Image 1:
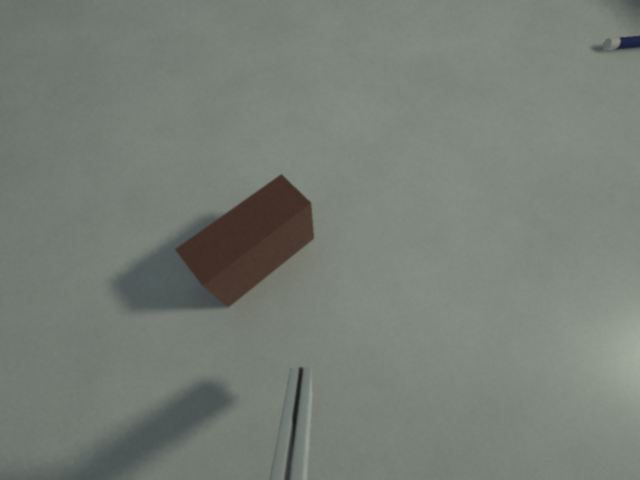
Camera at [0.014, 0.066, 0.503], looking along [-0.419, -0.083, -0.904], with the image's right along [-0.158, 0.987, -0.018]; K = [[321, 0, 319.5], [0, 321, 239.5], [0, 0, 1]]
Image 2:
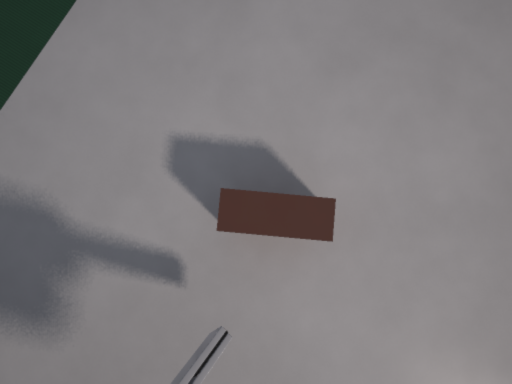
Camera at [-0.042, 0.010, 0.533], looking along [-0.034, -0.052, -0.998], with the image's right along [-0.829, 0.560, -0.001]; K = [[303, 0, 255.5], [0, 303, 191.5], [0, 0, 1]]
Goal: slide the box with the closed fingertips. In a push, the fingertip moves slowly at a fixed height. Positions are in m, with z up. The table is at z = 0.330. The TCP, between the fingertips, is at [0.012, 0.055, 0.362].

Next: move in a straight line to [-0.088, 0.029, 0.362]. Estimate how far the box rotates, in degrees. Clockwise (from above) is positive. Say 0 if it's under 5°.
-33

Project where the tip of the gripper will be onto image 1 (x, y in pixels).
[287, 173]

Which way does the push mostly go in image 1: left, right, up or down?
up

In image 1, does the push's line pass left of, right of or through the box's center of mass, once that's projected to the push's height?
Right of it
